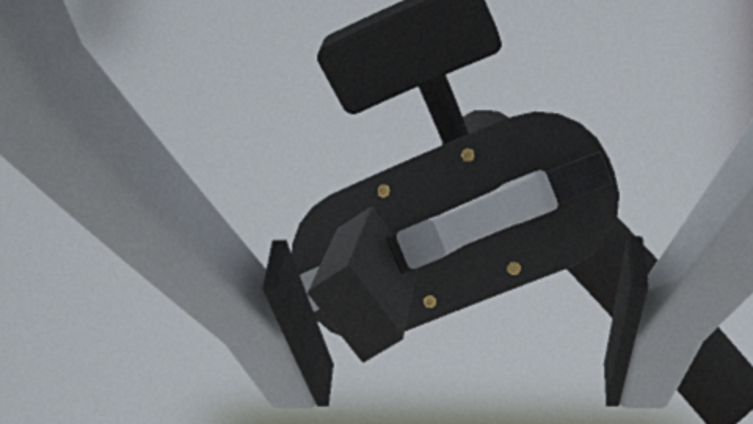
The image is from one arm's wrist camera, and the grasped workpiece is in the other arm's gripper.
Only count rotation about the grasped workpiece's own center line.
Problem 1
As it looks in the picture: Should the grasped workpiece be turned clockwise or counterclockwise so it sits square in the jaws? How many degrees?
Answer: 9° clockwise
